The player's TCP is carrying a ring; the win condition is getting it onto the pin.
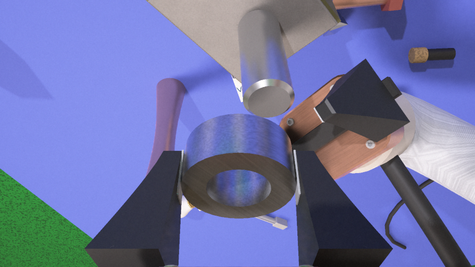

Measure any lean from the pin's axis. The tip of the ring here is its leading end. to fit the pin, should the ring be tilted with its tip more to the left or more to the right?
left
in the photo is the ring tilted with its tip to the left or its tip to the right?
right
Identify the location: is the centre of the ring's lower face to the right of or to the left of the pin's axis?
Left
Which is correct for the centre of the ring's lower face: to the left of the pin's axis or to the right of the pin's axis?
Left
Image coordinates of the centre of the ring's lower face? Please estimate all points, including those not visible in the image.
(238, 150)
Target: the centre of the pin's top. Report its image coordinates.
(269, 102)
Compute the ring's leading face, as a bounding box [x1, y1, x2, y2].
[186, 113, 291, 181]
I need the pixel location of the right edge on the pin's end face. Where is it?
(290, 100)
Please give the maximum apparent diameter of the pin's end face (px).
43
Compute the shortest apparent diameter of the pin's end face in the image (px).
31
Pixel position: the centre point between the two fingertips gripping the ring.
(238, 155)
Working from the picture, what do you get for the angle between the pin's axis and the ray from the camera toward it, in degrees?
43
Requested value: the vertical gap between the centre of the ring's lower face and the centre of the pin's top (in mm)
24.6
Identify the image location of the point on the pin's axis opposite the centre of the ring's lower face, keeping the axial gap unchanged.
(275, 146)
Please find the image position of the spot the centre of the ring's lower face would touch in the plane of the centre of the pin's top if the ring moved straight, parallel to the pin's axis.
(236, 106)
